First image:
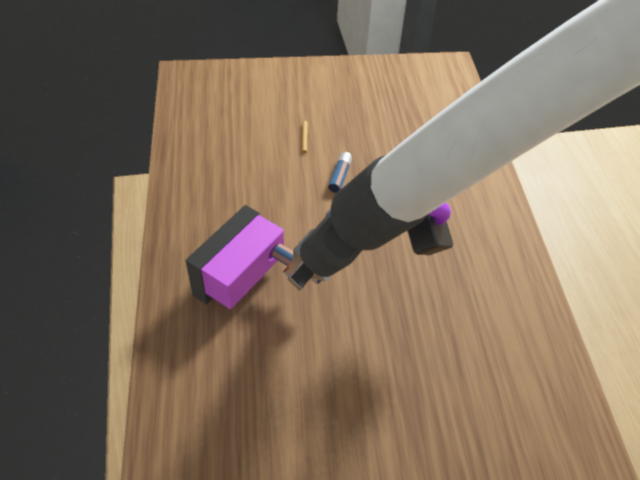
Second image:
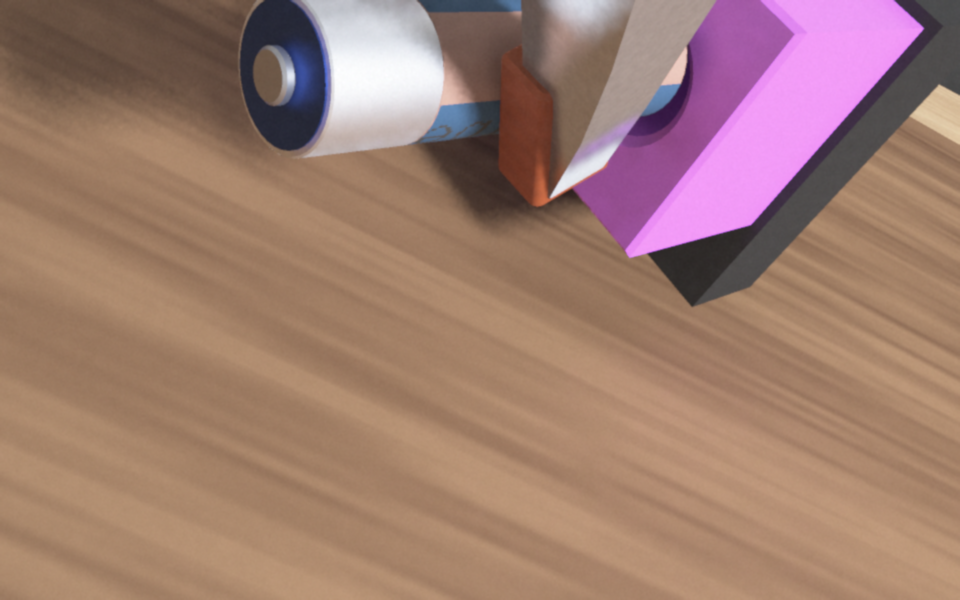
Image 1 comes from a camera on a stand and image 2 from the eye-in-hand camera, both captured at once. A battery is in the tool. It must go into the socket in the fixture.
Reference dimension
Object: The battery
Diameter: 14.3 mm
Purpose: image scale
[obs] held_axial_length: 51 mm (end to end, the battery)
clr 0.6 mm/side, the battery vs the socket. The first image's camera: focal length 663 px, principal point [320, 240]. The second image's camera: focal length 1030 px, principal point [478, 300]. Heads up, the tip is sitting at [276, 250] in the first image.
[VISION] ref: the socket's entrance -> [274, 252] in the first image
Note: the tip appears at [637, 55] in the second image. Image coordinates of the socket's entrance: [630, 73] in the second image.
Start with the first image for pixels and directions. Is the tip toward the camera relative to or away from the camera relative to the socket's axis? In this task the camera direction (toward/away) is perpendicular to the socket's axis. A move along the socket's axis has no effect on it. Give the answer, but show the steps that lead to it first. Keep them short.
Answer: The first image: tip at [276, 250], socket at [274, 252]
The second image: tip at [637, 55], socket at [630, 73]
Let g be the gap along the axis, d the offset away from the first image's camera, and s the offset downward in the first image
s ≈ -2.2 mm
In the first image it looks 0.9 mm out along the axis: 0.92 g + 0.39 d = 0.9
In the second image it looks -2.0 mm across the axis (down is positive): 0.98 d - 0.22 s = -2.0
Solving: g = 2.1 mm, d = -2.5 mm
Answer: Toward

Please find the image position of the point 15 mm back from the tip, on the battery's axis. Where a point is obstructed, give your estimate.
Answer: [289, 258]

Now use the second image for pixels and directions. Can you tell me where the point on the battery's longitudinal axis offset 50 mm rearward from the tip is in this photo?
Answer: [280, 75]

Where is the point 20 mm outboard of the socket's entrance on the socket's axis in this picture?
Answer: [517, 81]

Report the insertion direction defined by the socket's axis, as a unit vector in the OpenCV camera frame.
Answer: [0.71, -0.19, 0.67]

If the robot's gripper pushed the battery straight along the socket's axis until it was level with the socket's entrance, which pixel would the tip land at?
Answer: [648, 54]

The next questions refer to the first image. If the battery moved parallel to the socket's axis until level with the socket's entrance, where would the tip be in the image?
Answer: [274, 249]

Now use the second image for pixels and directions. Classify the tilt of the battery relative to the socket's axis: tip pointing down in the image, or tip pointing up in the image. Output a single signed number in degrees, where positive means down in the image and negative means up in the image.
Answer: 0
